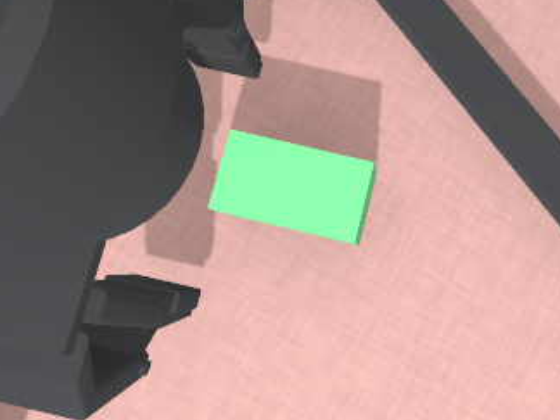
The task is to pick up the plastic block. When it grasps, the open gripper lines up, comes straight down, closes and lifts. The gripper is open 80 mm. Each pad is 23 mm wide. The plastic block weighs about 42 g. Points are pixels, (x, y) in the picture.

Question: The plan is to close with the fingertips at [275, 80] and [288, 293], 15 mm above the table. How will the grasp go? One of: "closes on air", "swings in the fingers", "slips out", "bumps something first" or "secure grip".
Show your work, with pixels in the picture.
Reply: Way in: clear.
The fingers overlap it by 15 mm from their tips.
Width at the pads: 37 mm
Once gripped, the pads press on it head-on.
Weight: about 42 g
Center of mass: [297, 189], 6 mm horizontally from the middle of where it's gripped
The pads can hold that.
Answer: secure grip
